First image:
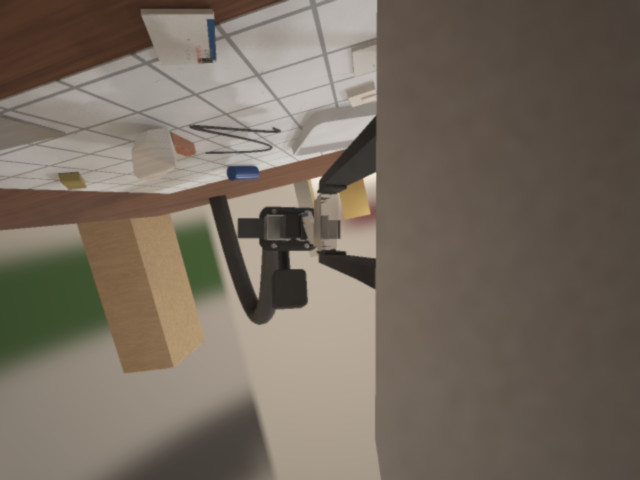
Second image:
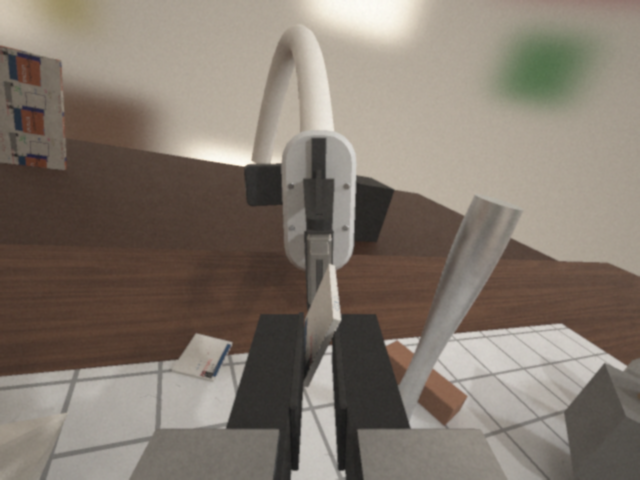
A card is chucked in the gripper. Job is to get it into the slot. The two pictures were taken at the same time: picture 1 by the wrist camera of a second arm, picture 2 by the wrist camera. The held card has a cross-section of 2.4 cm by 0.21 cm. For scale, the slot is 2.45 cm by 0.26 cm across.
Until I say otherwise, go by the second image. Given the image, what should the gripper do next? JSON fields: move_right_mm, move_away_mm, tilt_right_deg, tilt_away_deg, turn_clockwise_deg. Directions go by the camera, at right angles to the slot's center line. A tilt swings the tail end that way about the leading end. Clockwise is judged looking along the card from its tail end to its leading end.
{"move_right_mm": 0.0, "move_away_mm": 3.2, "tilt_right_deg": 0, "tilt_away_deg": -1, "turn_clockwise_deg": -21}
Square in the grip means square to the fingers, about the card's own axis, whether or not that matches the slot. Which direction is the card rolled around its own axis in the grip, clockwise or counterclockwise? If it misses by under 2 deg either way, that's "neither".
Clockwise
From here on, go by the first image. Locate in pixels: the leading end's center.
(315, 228)
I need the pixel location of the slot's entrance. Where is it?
(319, 223)
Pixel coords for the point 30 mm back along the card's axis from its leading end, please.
(306, 228)
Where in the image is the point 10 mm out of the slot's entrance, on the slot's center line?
(315, 223)
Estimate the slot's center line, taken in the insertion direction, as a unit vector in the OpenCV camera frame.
[0.25, 0.02, -0.97]
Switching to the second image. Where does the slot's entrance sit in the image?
(319, 288)
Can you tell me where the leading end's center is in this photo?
(319, 292)
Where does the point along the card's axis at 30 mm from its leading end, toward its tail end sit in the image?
(320, 349)
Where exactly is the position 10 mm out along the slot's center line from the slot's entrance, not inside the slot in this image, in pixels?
(319, 302)
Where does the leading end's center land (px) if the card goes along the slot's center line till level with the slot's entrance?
(319, 281)
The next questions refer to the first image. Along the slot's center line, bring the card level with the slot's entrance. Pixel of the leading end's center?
(319, 228)
